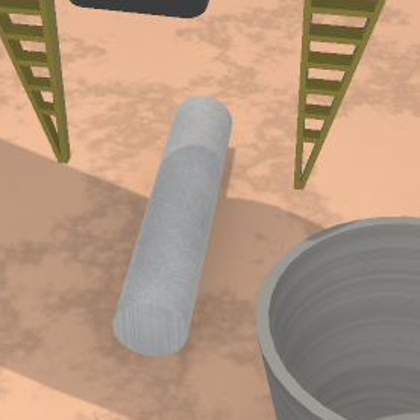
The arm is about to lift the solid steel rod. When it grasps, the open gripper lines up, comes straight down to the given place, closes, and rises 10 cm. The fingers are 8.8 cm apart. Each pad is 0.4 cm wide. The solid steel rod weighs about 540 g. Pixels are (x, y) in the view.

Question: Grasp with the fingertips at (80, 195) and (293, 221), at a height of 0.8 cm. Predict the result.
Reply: It's held firmly, and lifts cleanly.
